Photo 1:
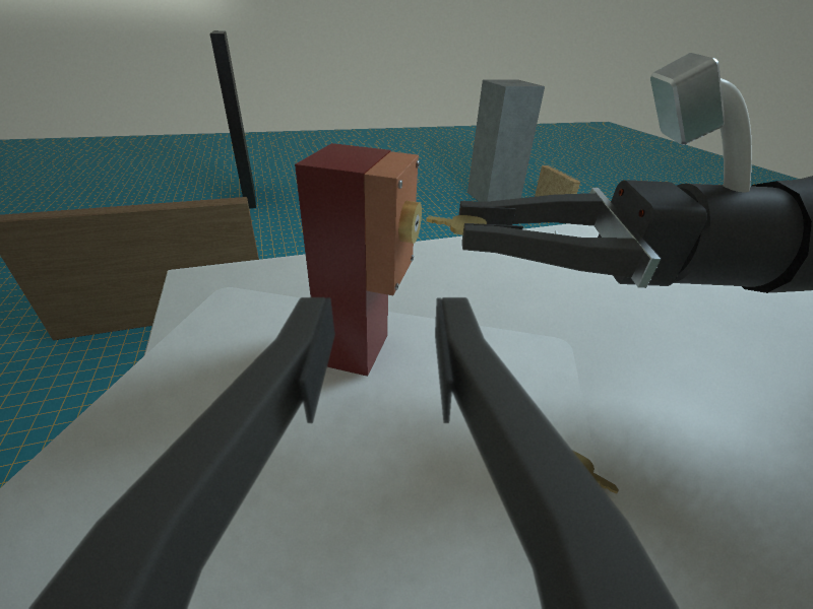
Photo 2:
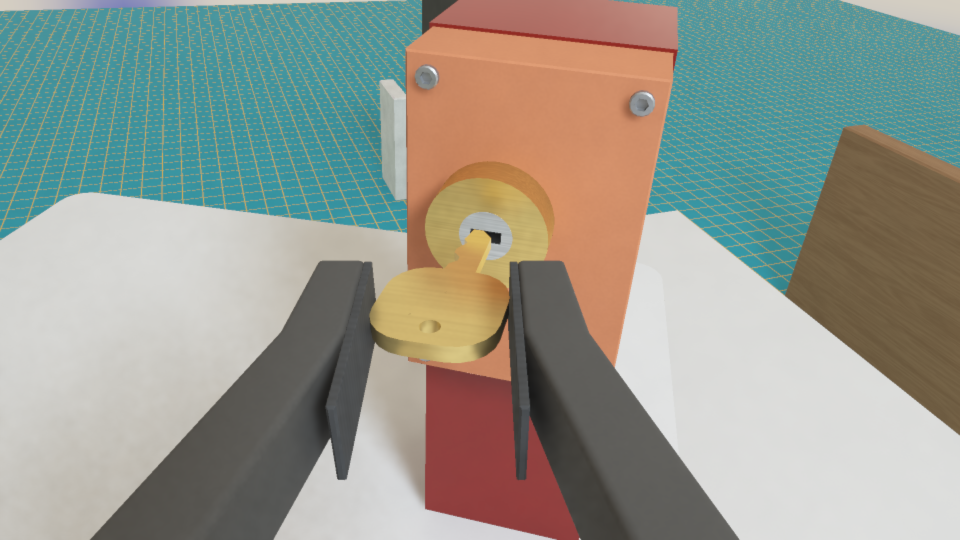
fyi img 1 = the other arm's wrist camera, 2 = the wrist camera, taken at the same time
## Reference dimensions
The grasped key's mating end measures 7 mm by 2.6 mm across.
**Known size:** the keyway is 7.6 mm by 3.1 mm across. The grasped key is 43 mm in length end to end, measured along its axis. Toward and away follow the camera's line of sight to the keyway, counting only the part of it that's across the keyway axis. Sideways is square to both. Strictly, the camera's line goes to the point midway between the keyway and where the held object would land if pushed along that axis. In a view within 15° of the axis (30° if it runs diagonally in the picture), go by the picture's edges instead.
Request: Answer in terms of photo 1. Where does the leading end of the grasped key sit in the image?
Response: (426, 219)
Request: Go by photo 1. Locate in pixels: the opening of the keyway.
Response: (416, 223)
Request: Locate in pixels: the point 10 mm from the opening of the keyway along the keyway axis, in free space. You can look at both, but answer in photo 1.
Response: (430, 225)
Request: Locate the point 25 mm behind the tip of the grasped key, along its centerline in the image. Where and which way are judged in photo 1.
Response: (460, 224)
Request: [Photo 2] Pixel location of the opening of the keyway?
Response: (485, 236)
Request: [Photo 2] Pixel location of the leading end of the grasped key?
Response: (478, 235)
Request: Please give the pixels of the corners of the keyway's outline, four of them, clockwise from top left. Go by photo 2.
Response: (470, 228), (501, 233), (500, 244), (469, 239)
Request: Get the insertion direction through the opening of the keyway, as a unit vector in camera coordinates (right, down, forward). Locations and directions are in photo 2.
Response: [0.23, -0.52, 0.82]
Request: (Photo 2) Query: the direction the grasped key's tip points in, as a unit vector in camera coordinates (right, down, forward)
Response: [0.23, -0.52, 0.82]
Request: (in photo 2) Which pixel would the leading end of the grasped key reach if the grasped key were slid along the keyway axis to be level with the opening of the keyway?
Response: (485, 220)
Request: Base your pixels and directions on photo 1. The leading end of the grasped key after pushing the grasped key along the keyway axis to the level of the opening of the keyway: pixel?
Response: (417, 217)
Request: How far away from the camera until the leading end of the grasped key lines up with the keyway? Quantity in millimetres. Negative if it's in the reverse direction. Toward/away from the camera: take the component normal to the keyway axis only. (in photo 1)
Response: 1.9
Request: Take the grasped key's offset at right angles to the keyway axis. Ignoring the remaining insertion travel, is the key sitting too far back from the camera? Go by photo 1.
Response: No.
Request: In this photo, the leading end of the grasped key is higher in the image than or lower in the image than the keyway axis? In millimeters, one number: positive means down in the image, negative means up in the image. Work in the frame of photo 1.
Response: -3.8
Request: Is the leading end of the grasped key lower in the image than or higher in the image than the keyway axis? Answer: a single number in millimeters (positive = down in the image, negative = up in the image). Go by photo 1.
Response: -3.8
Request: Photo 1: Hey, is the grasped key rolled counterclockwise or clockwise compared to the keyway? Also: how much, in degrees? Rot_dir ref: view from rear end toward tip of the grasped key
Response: Counterclockwise, 3°
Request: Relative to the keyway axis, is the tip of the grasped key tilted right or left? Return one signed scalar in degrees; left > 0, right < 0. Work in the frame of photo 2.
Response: 0
